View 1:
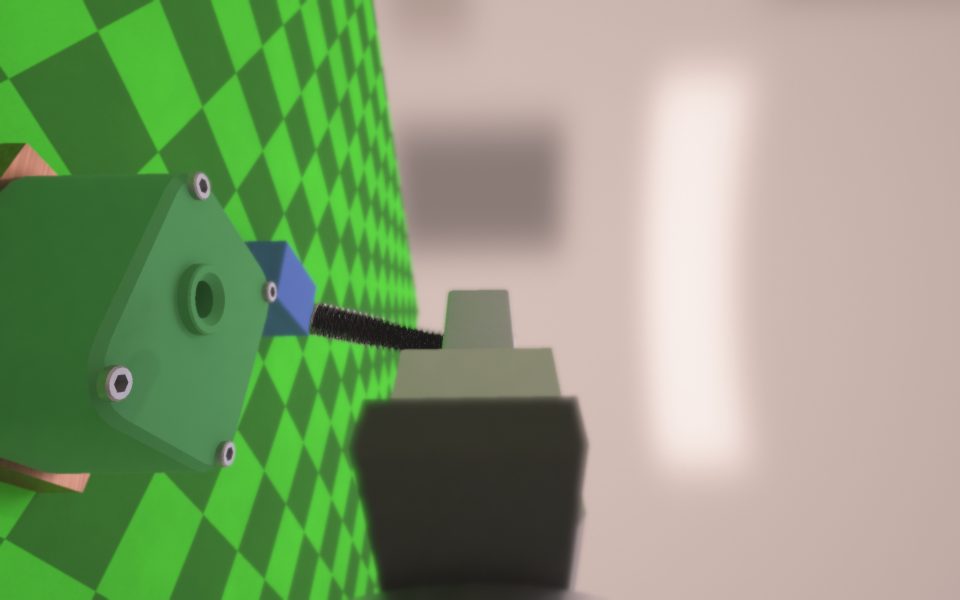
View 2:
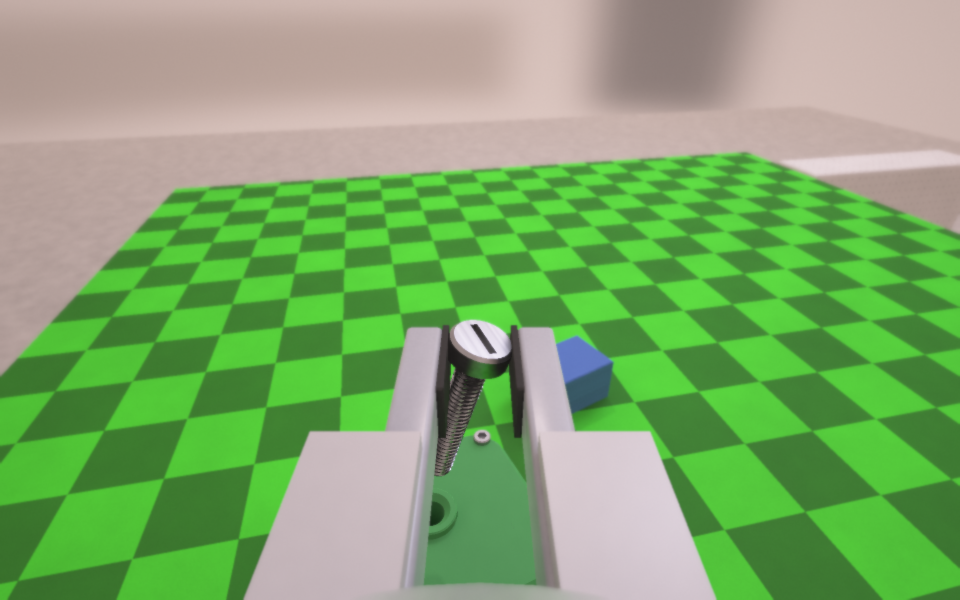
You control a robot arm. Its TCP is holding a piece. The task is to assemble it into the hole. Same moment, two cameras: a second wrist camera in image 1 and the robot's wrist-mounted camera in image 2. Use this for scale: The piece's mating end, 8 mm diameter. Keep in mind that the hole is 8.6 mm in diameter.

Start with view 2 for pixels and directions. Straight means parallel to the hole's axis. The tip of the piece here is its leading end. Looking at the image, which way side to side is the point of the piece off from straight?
Left

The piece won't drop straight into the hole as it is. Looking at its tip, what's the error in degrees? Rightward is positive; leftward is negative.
-16°

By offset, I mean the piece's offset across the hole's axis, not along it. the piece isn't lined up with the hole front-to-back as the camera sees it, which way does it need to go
back, away from the camera

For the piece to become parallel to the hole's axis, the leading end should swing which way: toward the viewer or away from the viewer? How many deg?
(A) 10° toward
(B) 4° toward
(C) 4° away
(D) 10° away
B

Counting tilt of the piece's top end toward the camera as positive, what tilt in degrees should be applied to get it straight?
-4°

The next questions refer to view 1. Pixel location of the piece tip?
(313, 318)

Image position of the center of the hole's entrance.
(210, 299)

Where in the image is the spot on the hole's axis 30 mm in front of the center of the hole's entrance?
(342, 297)

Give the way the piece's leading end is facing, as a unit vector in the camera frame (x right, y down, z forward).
[-0.97, -0.24, -0.11]

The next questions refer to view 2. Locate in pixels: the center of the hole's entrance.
(430, 509)

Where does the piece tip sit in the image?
(436, 465)

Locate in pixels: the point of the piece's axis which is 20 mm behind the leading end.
(455, 414)

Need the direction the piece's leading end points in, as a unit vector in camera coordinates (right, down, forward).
[-0.28, 0.81, 0.52]

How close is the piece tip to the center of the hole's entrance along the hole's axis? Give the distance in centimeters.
2.37 cm

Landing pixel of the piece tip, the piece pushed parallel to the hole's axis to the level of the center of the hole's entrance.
(440, 519)

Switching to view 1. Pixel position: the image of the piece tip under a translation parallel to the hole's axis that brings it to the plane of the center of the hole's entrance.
(208, 319)
